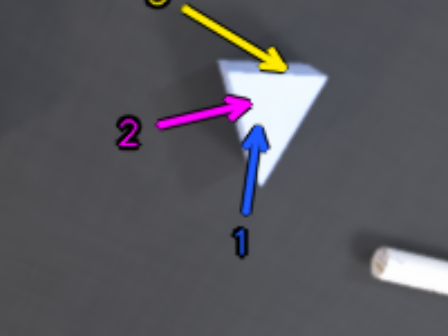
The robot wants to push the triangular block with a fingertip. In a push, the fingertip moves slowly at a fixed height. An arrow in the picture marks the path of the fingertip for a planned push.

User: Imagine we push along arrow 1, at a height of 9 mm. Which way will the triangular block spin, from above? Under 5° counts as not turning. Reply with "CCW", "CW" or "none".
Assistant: none
